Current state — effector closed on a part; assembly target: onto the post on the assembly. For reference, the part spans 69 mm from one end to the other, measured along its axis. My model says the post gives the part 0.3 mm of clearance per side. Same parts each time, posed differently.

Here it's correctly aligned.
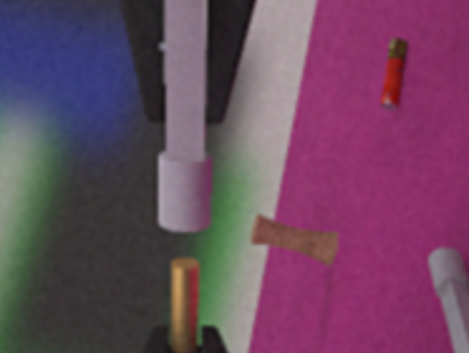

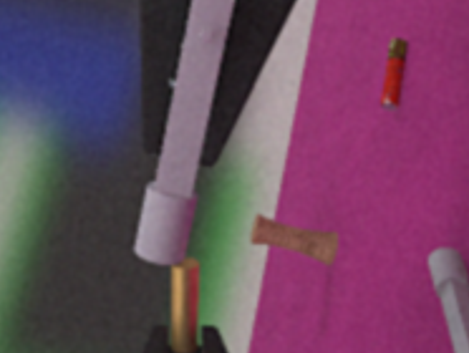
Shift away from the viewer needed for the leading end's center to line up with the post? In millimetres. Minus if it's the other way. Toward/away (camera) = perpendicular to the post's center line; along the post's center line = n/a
-2

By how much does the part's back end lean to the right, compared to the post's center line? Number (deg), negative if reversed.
+12
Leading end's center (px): (159, 254)
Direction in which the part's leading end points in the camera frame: [-0.20, 0.96, 0.20]

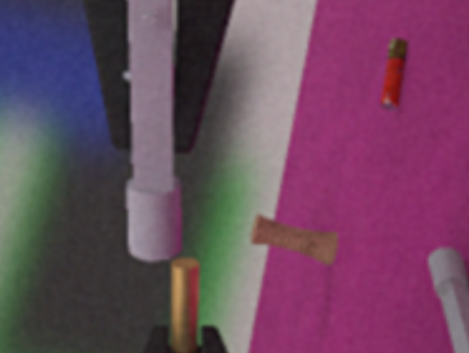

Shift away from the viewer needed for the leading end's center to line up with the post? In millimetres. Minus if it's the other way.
+2

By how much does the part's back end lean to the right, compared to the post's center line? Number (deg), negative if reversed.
0
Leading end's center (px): (155, 249)
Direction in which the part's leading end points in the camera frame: [0.01, 0.95, 0.31]

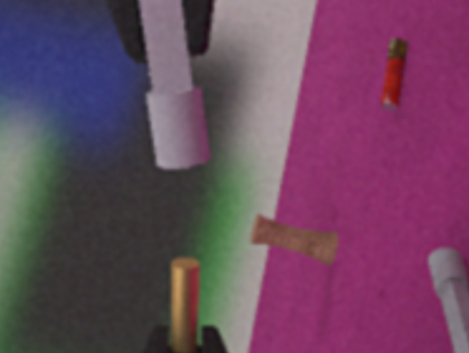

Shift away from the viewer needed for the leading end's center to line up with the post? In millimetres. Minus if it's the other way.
+2

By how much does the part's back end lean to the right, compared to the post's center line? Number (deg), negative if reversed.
-8
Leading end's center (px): (183, 161)
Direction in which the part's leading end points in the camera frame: [0.14, 0.97, 0.19]
